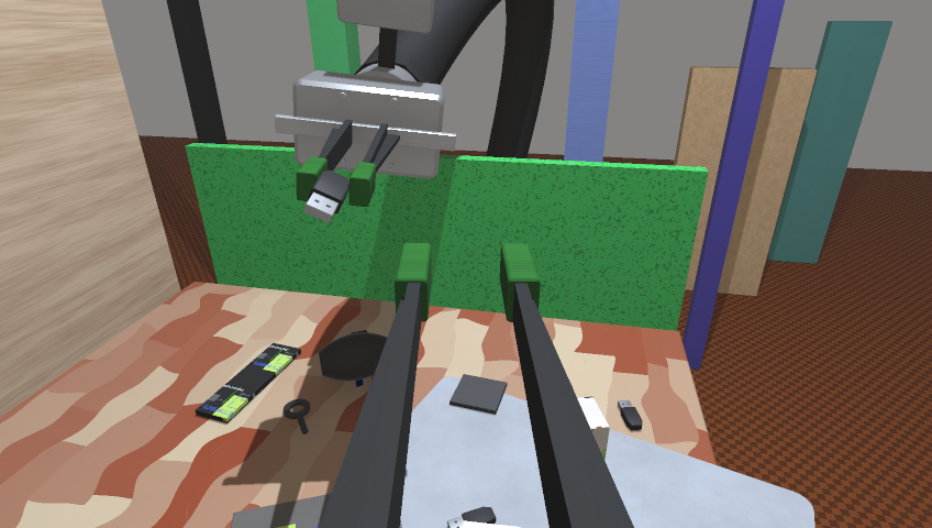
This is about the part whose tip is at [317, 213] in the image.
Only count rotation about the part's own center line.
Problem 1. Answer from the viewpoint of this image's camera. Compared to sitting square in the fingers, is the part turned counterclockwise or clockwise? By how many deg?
clockwise, 20°

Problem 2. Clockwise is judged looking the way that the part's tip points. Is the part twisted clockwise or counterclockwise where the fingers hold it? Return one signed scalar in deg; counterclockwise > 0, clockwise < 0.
20
